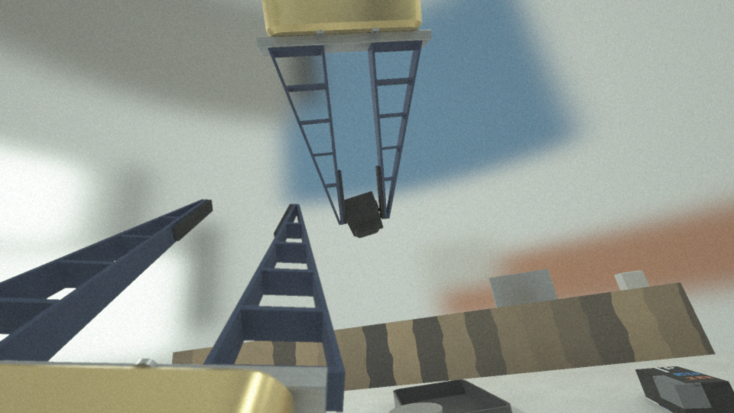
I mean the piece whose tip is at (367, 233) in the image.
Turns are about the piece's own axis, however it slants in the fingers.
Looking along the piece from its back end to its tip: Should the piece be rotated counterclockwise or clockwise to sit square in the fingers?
counterclockwise
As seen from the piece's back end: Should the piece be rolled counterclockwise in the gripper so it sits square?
yes
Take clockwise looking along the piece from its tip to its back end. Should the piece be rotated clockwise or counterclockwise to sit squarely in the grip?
clockwise
